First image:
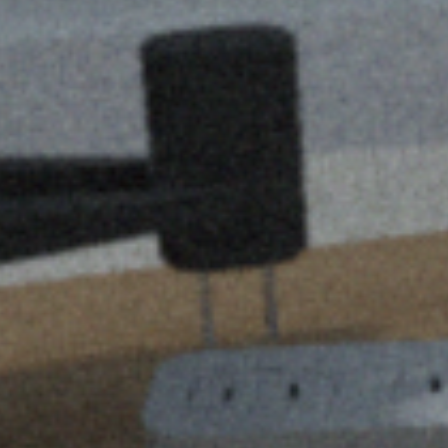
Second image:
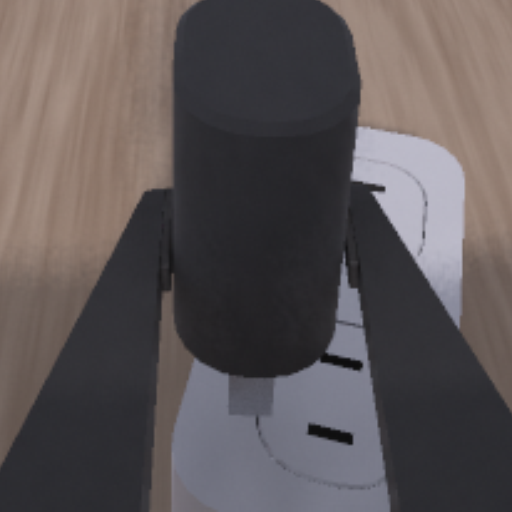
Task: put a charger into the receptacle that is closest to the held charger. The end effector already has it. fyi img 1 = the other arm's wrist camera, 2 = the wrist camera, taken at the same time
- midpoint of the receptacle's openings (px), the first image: (261, 392)

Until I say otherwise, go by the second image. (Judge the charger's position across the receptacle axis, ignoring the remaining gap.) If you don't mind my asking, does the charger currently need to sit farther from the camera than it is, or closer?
farther

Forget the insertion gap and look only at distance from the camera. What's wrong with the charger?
Too close to the camera.

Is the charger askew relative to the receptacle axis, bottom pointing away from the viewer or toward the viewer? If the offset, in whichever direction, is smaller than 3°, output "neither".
neither

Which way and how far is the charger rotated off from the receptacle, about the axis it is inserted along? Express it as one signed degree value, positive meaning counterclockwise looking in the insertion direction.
+13.3°
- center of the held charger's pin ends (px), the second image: (248, 373)
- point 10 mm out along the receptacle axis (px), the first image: (257, 344)
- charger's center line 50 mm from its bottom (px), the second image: (261, 114)
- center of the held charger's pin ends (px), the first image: (240, 338)
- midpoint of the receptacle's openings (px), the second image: (335, 396)
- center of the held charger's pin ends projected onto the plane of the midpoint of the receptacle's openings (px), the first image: (243, 367)
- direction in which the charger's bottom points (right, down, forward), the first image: [0.04, 0.94, 0.35]

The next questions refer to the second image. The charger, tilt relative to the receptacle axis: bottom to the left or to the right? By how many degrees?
0.0°
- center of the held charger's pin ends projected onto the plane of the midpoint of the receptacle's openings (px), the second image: (247, 401)
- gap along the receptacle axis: 6.3 mm
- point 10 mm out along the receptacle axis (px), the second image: (340, 353)

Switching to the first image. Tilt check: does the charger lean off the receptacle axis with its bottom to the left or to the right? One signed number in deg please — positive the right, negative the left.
0.0

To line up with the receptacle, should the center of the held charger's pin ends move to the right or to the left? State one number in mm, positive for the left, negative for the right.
-3.2
